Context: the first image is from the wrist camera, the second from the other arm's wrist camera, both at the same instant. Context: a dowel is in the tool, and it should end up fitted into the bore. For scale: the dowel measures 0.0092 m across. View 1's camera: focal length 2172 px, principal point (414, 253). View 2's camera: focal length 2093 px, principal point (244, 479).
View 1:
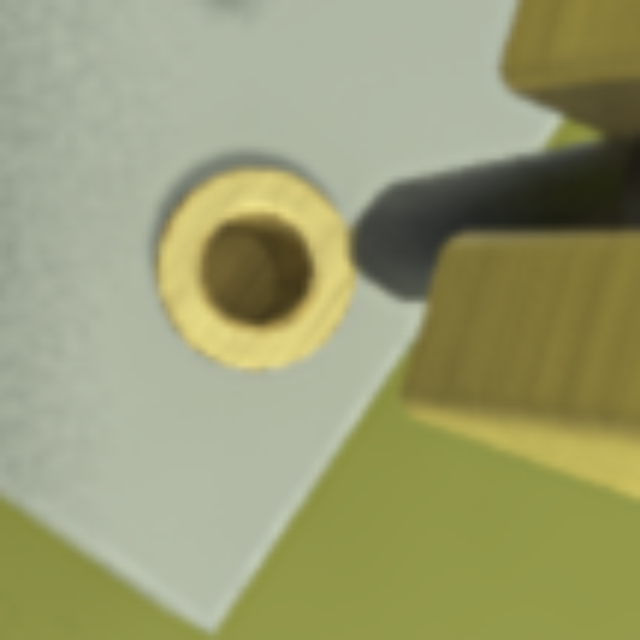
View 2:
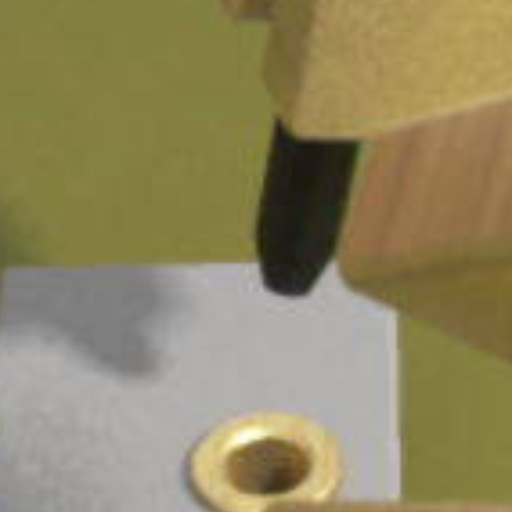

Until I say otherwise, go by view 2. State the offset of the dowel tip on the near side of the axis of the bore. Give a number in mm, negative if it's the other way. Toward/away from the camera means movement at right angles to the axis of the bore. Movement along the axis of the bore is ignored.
-2.0
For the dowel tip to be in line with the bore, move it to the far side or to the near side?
near side
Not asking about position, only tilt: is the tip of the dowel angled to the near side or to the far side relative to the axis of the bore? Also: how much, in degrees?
9° to the near side
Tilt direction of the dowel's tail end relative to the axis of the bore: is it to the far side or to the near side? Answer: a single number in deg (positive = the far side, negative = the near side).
9
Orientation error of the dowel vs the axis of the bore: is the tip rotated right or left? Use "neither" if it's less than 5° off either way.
left
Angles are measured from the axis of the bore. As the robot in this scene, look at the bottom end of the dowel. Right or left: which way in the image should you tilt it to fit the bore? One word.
right
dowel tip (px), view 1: (377, 247)
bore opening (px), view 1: (259, 267)
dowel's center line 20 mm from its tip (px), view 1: (524, 223)
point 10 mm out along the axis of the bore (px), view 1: (284, 258)
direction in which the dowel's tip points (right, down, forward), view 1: [-0.52, 0.08, 0.85]
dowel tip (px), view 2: (287, 284)
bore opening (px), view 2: (266, 461)
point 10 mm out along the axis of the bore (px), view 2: (261, 396)
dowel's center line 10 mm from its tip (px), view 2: (303, 202)
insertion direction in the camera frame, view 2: [0.05, 0.72, 0.70]
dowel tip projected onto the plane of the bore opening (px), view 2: (295, 448)
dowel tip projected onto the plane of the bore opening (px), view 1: (304, 269)
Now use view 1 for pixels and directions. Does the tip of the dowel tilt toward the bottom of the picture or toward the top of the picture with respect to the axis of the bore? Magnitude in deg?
1° down
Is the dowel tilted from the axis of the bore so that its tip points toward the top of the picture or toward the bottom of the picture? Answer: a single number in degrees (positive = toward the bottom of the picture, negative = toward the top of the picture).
1
